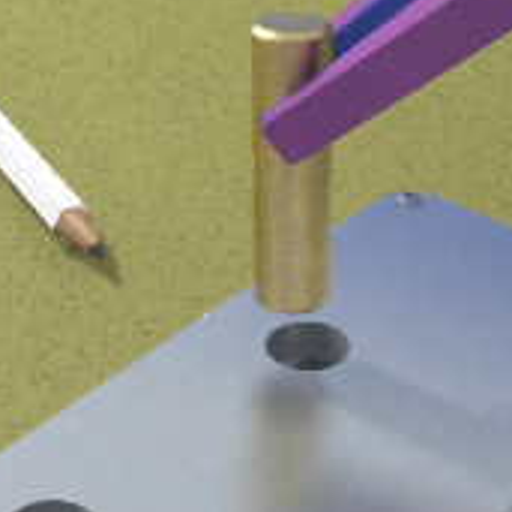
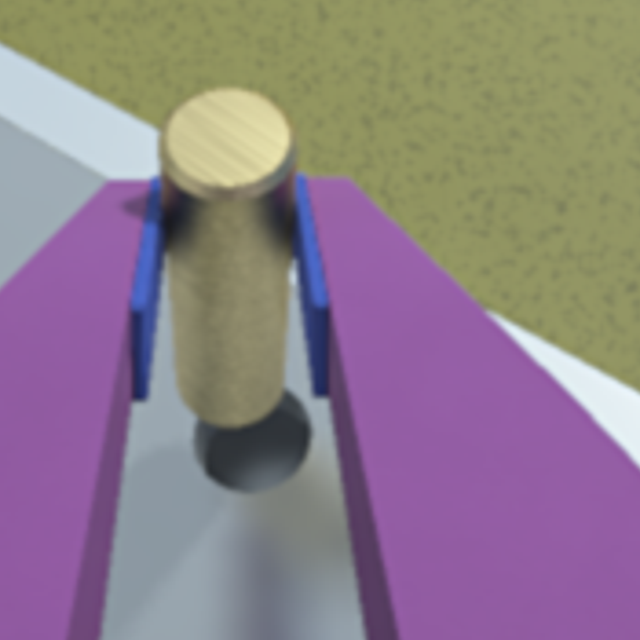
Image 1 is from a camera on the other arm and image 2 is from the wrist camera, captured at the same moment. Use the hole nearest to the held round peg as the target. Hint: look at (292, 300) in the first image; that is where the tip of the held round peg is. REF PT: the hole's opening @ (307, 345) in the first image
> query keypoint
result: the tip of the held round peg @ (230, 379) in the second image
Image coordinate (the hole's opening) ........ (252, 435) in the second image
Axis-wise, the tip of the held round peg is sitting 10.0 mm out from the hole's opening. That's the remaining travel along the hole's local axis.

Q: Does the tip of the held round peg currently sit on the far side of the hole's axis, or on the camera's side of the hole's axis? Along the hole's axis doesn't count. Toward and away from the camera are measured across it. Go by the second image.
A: Far side
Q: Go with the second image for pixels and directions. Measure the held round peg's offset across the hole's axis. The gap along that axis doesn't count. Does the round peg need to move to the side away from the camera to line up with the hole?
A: No
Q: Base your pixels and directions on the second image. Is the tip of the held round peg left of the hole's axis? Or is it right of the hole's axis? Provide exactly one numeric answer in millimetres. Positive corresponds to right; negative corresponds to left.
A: 0
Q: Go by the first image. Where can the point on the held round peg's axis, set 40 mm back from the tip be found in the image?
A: (291, 69)
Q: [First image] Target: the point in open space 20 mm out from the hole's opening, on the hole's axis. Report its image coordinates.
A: (311, 246)
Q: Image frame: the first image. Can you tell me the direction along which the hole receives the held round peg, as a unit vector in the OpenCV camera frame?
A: [-0.03, 0.76, 0.65]
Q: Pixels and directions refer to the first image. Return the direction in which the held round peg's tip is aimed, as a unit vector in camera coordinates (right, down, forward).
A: [0.00, 0.85, 0.52]
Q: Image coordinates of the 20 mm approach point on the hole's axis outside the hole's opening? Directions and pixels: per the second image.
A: (226, 363)
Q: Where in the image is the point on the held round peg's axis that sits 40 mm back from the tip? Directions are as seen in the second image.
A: (228, 184)
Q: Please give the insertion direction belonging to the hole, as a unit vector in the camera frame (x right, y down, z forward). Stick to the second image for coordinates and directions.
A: [0.13, 0.56, 0.82]
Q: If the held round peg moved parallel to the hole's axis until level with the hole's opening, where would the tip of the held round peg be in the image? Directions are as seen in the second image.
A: (243, 414)
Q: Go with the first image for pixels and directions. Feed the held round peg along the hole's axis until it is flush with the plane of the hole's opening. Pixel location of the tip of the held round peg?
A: (290, 348)
